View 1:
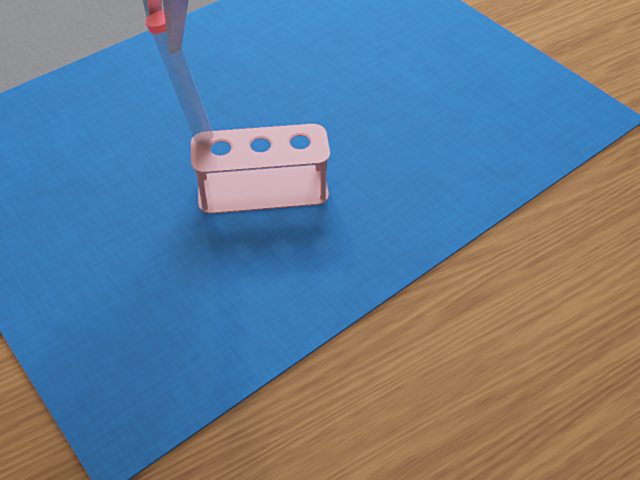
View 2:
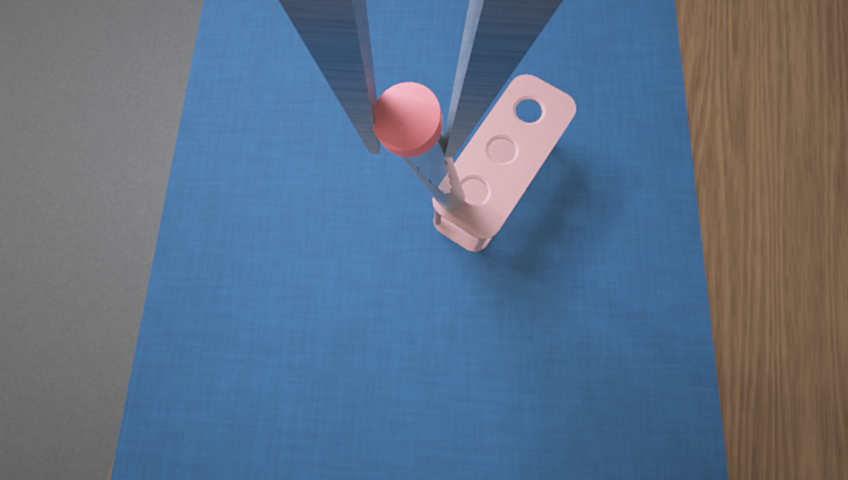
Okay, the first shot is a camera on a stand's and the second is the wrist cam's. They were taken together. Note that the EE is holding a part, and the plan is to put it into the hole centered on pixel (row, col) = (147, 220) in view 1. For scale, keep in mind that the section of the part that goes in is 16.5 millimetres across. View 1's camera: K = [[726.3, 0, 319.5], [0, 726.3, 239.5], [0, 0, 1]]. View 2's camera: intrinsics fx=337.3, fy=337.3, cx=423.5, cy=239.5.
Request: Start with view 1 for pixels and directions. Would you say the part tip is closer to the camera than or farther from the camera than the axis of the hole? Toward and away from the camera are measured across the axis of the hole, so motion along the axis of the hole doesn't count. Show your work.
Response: View 1: tip at [204, 138], hole at [220, 147]
View 2: tip at [451, 198], hole at [474, 190]
Let g be the gap along the axis, d the offset away from view 1's camera, and s the offset to the right in view 1
s ≈ -12.1 mm
In view 1 it looks 9.3 mm out along the axis: 0.72 g + 0.7 d + 0.01 s = 9.3
In view 2 it looks -11.6 mm across the axis (right is positive): -0.98 d + 0.21 s = -11.6
Solving: g = 4.1 mm, d = 9.2 mm
So: farther
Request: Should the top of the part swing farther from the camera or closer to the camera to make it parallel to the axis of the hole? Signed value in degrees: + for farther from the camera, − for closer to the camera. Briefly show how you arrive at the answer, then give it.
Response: If it were straight, the part would be seen about 47° from end-on
It's seen about 52° from end-on
Its top leans 52 - 47 = 5° farther from the camera, so its tip points closer to the camera
So: -5
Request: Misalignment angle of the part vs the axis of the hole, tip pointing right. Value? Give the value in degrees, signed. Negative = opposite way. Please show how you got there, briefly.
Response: Tip at [204, 138]
50 mm back along its center line: [185, 89]
If it were straight, that would be at [196, 90]
The difference has a component of 11.1 px left
At about 1.32 px/mm, that's 11.1 / 1.32 = 8.4 mm
Its top leans asin(8.4 / 50) = 10° that way, so its tip points right
So: 10
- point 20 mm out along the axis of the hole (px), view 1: [218, 129]
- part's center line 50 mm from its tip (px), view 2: [439, 175]
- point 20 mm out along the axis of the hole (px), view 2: [477, 179]
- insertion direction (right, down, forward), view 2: [0.04, 0.19, 0.98]
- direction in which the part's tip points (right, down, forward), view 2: [0.20, 0.08, 0.98]
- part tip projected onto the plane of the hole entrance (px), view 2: [451, 200]
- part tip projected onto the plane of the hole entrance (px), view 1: [204, 141]
